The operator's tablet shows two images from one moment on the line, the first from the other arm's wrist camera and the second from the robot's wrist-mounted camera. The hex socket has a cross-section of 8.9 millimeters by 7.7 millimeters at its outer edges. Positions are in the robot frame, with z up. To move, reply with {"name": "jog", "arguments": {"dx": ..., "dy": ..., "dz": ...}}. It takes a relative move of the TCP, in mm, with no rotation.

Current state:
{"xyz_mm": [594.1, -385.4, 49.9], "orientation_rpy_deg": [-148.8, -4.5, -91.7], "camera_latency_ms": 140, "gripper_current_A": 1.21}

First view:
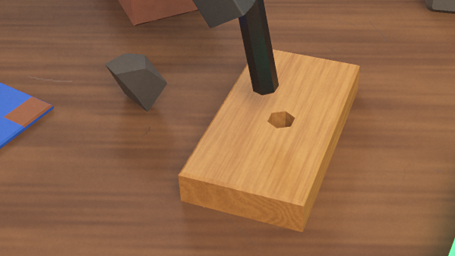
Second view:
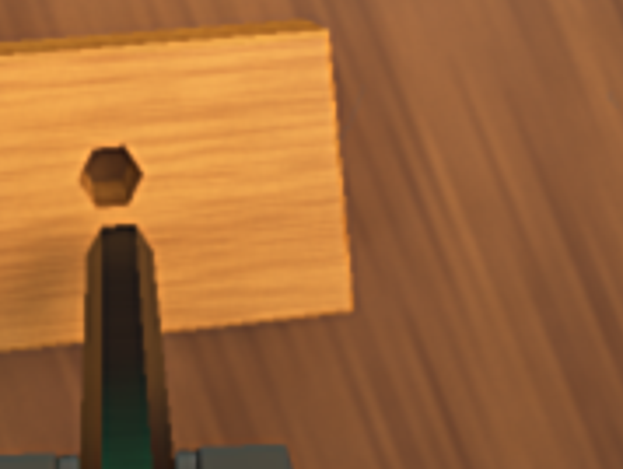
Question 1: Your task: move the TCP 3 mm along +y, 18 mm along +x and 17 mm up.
{"name": "jog", "arguments": {"dx": 18.0, "dy": 3.0, "dz": 17.0}}
